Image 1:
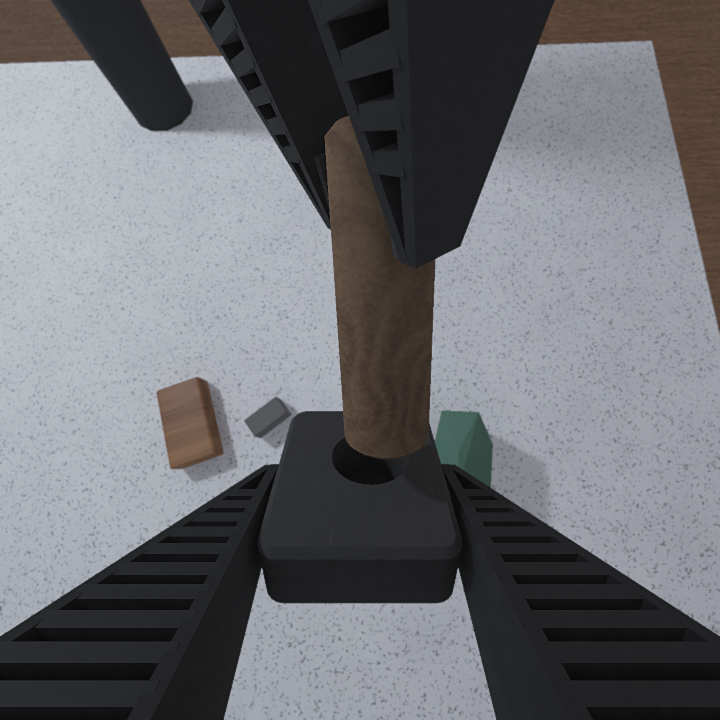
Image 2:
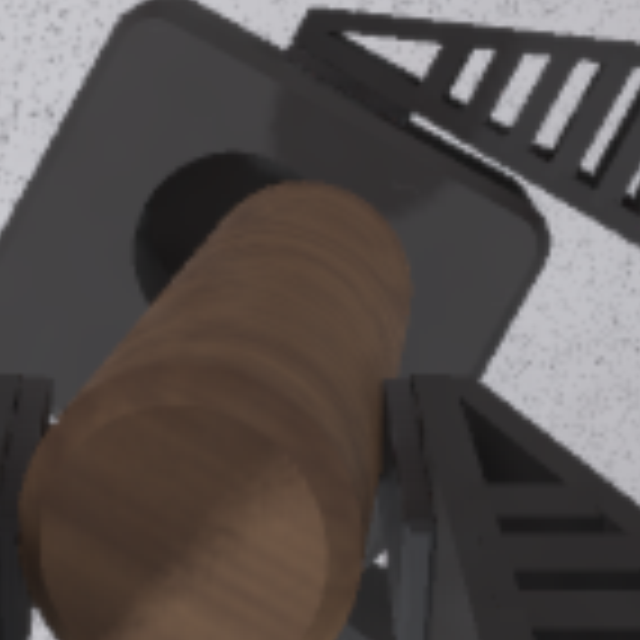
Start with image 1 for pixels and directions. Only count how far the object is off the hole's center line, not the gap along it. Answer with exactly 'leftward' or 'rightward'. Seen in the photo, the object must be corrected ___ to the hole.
leftward
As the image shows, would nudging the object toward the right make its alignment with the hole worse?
Yes
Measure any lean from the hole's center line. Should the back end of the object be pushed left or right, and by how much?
Right, 3°
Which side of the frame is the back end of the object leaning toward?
Left
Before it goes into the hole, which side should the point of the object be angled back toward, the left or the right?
It should be angled back toward the left.
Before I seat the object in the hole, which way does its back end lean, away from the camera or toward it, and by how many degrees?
Away from the camera, by 5 degrees.
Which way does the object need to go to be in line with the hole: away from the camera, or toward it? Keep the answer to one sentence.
It needs to go away from the camera.
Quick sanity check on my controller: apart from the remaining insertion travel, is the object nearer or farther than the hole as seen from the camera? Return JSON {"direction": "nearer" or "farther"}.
{"direction": "nearer"}
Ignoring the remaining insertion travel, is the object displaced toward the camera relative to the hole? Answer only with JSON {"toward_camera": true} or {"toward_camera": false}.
{"toward_camera": true}
